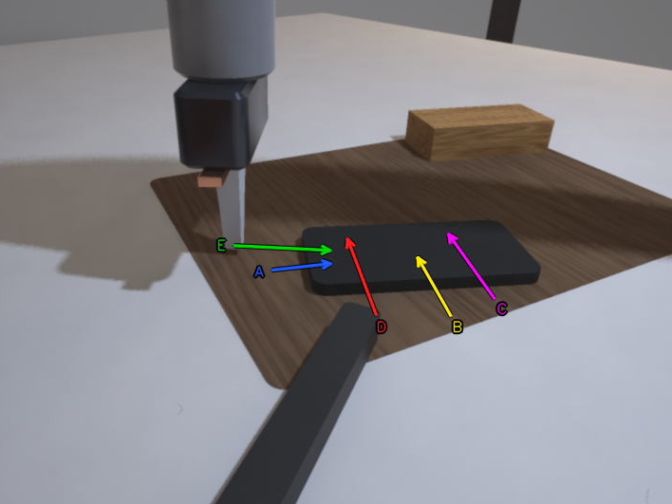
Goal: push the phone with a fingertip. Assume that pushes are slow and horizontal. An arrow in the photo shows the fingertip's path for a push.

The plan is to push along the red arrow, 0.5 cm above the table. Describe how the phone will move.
It slides, and turns clockwise by about 40° (seen from above).
